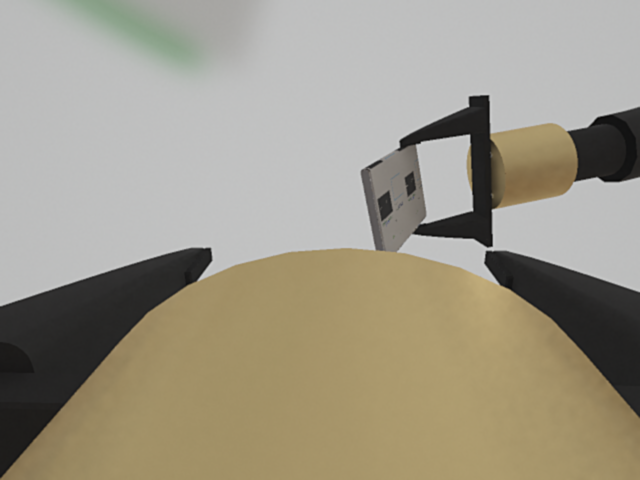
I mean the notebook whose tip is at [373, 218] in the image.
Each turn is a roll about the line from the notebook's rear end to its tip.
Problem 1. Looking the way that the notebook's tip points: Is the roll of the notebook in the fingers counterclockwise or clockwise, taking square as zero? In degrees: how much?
Clockwise, 4°
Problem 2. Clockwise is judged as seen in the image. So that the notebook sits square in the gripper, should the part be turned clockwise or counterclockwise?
Clockwise
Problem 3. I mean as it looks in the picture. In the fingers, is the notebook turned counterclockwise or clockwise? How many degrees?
Counterclockwise, 4°
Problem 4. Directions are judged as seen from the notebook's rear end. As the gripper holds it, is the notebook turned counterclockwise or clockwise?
Clockwise
